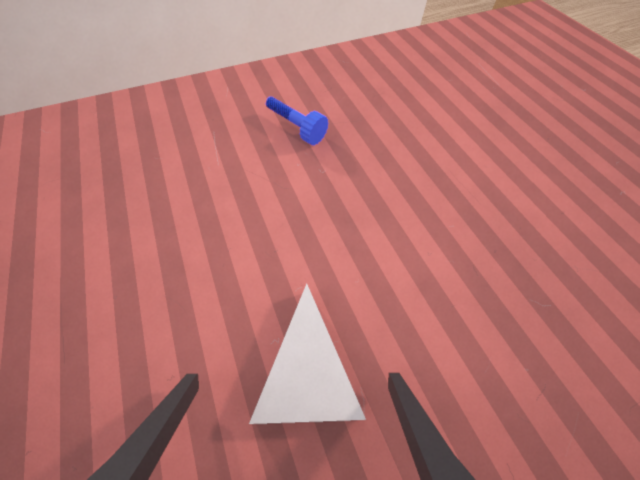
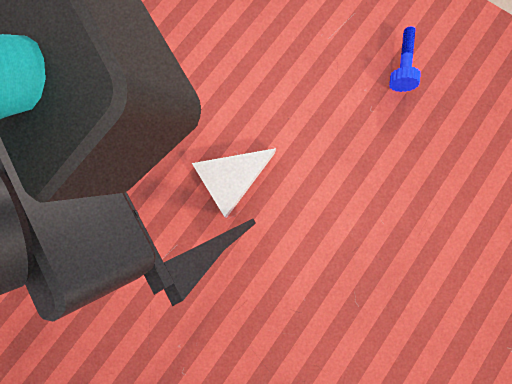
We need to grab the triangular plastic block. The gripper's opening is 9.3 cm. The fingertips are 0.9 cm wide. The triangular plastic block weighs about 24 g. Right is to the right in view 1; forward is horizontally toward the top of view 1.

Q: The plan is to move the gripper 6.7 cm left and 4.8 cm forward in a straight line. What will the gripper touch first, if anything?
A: The triangular plastic block
